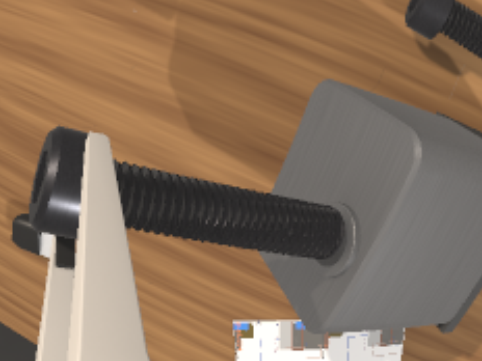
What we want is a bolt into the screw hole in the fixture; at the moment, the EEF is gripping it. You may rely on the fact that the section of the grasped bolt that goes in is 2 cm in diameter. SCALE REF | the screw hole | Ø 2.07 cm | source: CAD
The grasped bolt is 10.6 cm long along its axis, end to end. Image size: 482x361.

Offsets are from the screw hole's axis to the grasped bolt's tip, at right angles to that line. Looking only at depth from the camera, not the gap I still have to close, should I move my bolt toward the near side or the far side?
Toward the far side.

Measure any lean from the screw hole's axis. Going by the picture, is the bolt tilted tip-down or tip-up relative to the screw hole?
tip-down

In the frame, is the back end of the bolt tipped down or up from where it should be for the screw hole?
up

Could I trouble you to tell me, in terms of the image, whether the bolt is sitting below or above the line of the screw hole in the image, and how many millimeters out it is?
Above, 2 mm
